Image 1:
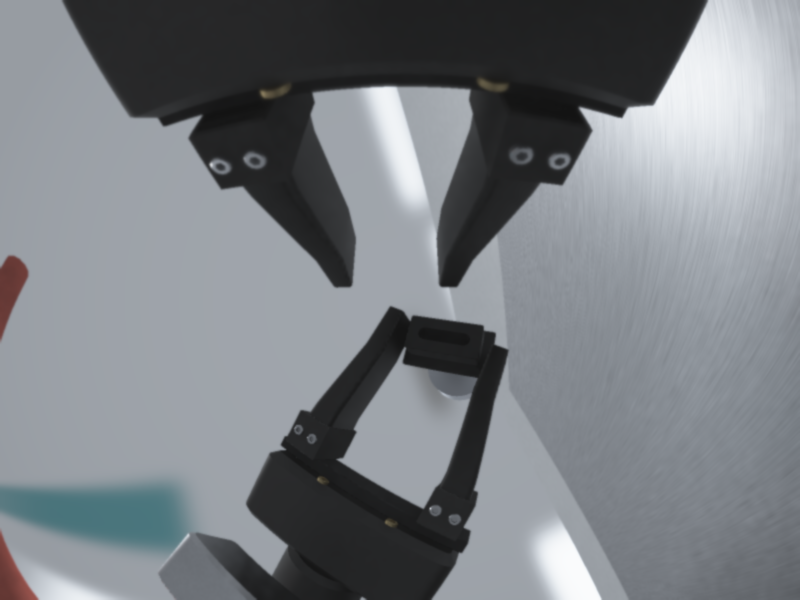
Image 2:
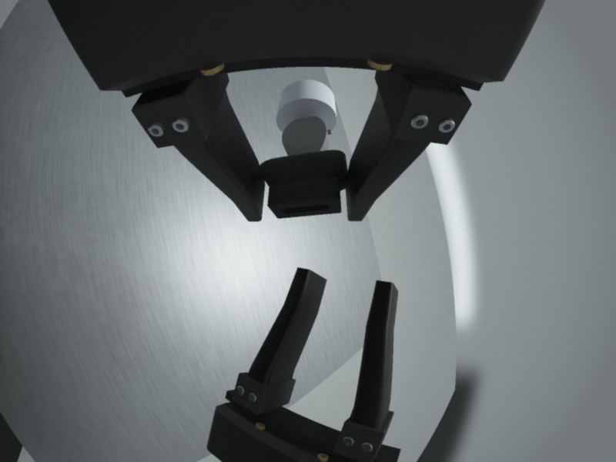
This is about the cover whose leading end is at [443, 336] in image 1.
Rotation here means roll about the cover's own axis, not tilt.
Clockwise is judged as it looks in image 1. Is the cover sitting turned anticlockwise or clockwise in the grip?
Anticlockwise
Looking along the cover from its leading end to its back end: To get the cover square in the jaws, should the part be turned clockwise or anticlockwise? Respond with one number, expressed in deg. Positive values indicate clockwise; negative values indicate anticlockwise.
+12
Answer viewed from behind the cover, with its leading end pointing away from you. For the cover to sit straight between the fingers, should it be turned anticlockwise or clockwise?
Anticlockwise
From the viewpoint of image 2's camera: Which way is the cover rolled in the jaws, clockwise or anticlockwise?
Anticlockwise
